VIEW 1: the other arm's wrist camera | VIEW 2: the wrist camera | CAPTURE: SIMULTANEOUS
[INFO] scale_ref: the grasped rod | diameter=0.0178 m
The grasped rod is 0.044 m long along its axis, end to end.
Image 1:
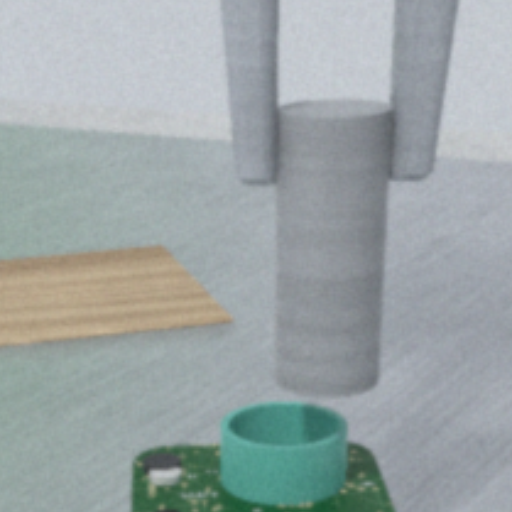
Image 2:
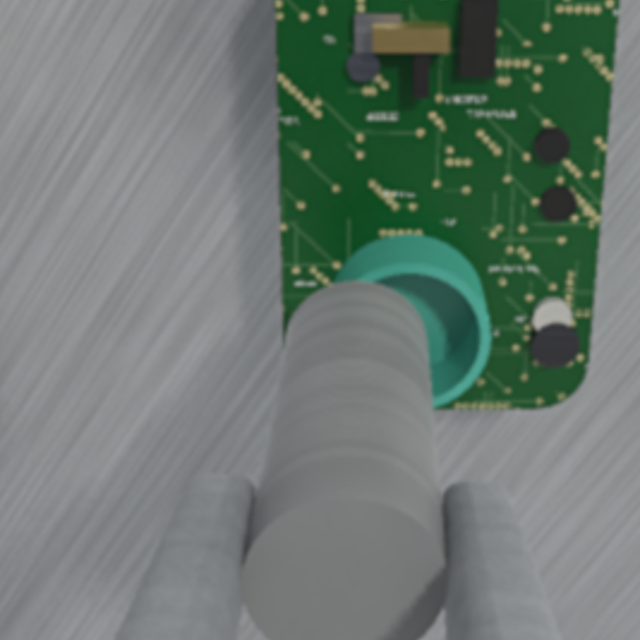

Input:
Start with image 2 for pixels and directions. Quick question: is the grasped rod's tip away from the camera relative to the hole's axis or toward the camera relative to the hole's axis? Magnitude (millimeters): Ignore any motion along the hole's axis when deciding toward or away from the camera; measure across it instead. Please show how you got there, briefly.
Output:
Image 2: tip at (356,345), hole at (408,339)
Image 1: tip at (326,379), hole at (283,424)
Let g be the gap along the axis, d the offset away from image 2's camera, and s the offset to the right in image 2
s ≈ -6.8 mm
In image 2 it looks 0.4 mm out along the axis: 0.46 g + 0.89 d + 0.05 s = 0.4
In image 1 it looks 7.6 mm out along the axis: 0.93 g + 0.37 d - 0.04 s = 7.6
Solving: g = 9.5 mm, d = -4.1 mm
=> 4.1 mm toward
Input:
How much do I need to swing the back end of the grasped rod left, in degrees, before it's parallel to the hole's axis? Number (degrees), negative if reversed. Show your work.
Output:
Tip at (356,345)
30 mm back along its center line: (349,488)
If it were straight, that would be at (349,488)
The difference has a component of 0.0 px right
At about 10.19 px/mm, that's 0.0 / 10.19 = 0.0 mm
Its back end leans asin(0.0 / 30) = 0° that way
=> 0
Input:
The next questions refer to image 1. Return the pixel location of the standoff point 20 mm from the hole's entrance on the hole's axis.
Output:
(285,313)
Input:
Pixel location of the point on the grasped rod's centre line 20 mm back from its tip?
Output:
(330,262)
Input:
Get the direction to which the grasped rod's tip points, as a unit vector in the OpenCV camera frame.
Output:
[0.04, 0.88, 0.47]
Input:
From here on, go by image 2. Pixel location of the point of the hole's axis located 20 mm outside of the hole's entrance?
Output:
(412,418)
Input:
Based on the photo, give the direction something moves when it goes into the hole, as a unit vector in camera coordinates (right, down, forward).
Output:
[-0.05, -0.34, 0.94]
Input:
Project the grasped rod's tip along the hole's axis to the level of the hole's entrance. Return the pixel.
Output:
(358,312)
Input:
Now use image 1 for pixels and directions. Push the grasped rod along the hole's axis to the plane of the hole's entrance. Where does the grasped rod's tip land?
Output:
(325,431)
